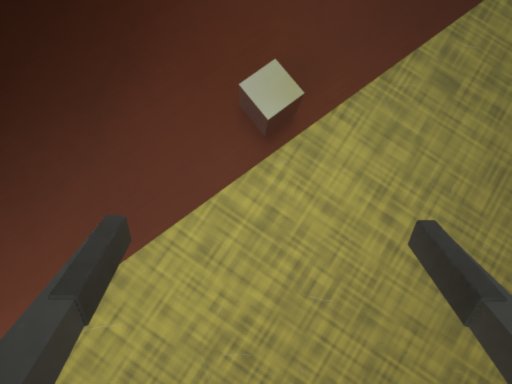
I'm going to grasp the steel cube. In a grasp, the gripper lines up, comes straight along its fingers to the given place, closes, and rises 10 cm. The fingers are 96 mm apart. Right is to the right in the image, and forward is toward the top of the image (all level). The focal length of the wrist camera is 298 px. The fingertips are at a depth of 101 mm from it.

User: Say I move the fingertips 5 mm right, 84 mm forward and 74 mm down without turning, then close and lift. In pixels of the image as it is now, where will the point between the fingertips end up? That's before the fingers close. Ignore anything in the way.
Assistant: (268, 99)

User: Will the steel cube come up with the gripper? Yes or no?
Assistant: Yes
